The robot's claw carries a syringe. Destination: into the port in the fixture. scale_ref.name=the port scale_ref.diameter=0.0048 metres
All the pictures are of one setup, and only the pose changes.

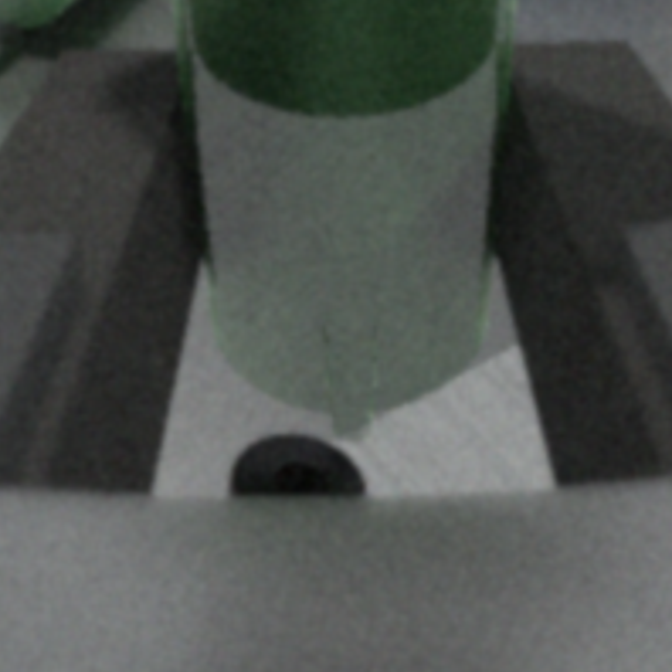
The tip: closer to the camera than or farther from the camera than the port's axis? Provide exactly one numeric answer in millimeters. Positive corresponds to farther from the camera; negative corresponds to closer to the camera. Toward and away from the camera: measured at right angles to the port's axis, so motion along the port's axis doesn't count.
+5.3
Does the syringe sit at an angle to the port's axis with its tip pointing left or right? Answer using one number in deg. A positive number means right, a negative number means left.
+12
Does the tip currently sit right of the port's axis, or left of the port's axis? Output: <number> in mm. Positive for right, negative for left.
+2.8
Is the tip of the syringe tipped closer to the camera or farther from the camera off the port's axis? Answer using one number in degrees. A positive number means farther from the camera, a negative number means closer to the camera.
+4

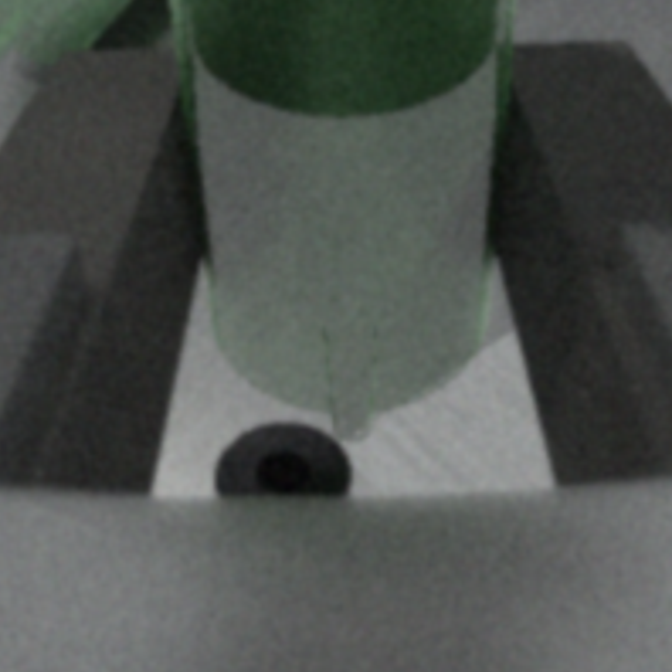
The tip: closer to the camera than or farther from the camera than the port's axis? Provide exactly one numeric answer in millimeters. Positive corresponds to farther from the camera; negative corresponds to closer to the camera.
+3.3
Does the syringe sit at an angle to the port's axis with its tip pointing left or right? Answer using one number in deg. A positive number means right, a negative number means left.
-1
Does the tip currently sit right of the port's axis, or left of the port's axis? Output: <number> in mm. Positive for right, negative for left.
+6.2
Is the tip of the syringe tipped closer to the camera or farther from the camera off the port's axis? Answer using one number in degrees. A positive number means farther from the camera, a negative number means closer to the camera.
0

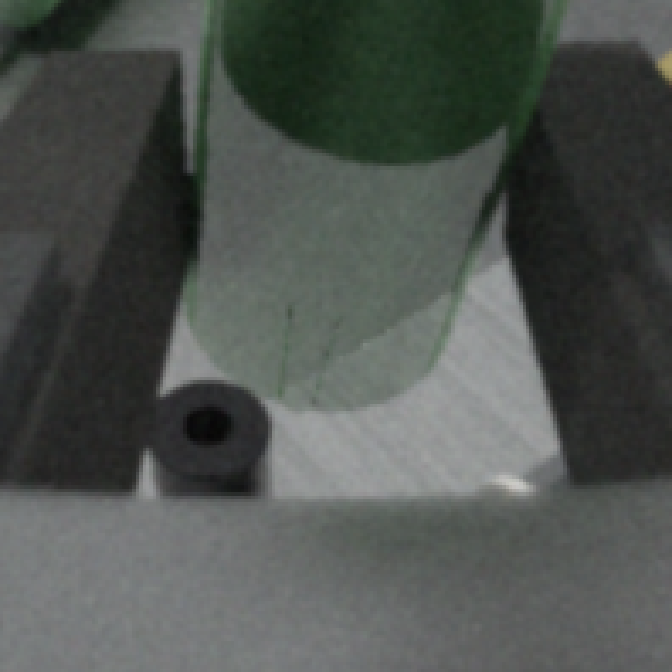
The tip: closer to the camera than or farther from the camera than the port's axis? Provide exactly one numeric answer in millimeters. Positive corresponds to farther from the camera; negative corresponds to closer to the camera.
-2.0
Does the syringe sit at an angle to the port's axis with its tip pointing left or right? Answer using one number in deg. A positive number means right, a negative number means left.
-6
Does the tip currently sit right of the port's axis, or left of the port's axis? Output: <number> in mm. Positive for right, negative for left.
+8.2
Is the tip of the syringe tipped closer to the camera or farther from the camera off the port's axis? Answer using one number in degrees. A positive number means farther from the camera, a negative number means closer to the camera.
+6

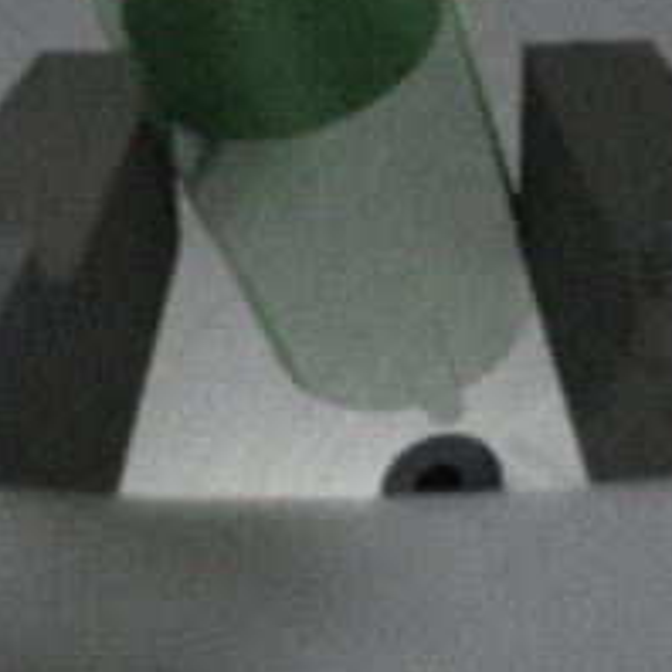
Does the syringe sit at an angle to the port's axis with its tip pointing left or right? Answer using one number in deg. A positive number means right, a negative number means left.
-3
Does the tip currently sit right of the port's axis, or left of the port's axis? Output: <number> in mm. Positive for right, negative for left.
+3.7

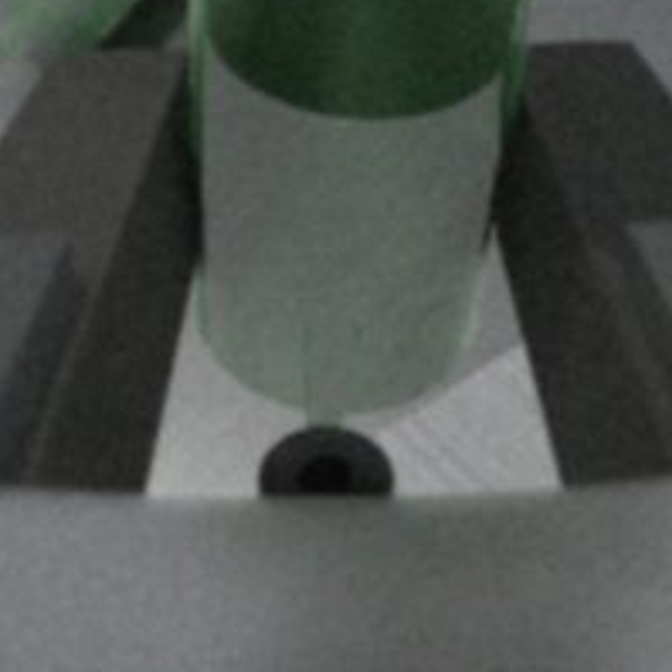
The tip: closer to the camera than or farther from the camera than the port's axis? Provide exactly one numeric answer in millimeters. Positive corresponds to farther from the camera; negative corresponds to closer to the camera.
+3.2
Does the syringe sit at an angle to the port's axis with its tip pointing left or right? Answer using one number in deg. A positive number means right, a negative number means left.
-2
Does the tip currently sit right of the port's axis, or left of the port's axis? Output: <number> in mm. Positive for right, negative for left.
-0.2
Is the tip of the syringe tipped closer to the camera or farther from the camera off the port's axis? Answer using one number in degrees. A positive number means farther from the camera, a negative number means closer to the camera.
0

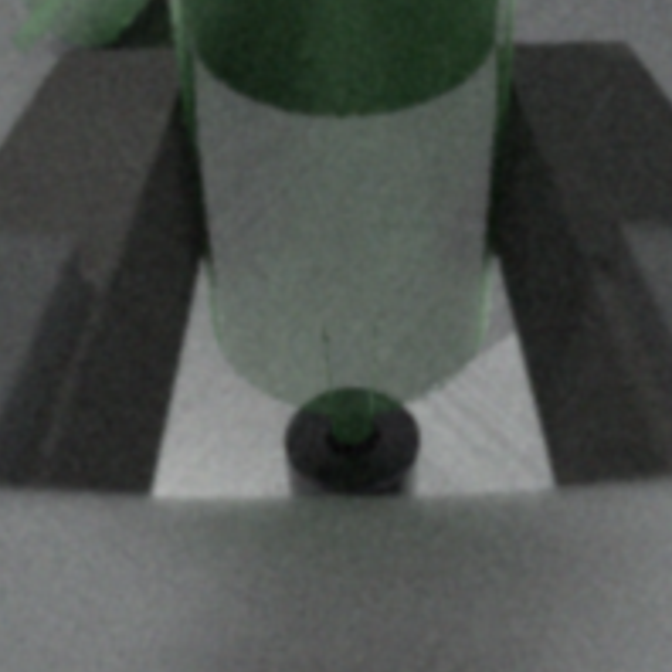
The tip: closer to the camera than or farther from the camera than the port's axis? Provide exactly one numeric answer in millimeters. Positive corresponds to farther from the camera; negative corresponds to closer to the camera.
0.0
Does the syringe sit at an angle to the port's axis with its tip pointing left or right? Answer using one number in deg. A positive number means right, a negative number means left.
0
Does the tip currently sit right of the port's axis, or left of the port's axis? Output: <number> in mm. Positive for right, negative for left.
0.0
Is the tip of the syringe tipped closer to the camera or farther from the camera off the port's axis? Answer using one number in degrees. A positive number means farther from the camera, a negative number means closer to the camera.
0

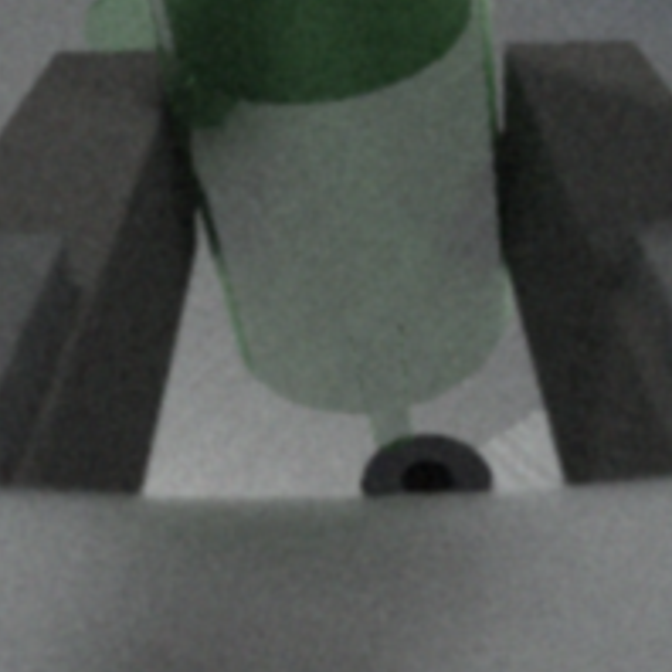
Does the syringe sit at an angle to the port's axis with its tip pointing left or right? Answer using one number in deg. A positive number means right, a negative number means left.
+6
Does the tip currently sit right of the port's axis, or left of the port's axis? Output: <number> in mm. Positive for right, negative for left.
-3.1
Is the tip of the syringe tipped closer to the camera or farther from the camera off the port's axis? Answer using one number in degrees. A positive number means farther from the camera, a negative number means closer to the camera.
+1

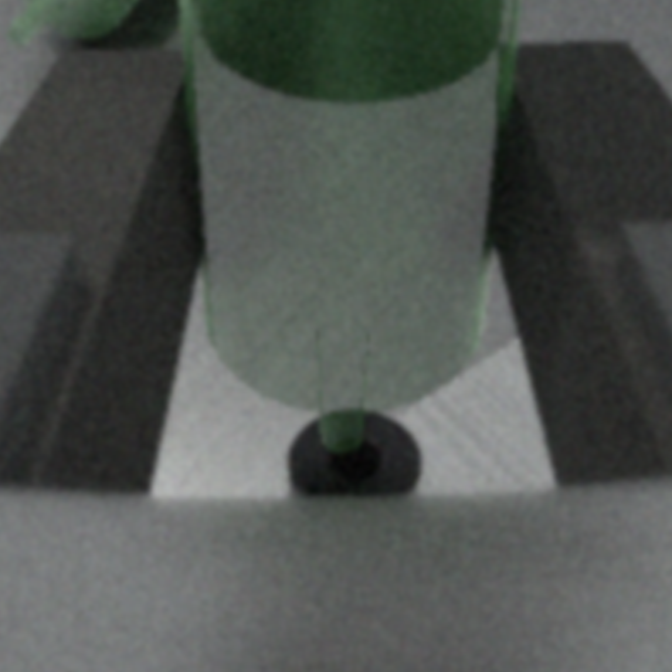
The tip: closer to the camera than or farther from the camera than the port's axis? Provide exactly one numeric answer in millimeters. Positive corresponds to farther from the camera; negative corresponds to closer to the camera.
-0.1
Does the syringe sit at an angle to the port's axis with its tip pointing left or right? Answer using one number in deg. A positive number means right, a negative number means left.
0
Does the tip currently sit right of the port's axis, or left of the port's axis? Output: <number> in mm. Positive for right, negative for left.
-1.2
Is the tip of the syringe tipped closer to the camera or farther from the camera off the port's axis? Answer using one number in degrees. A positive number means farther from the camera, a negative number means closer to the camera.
-4
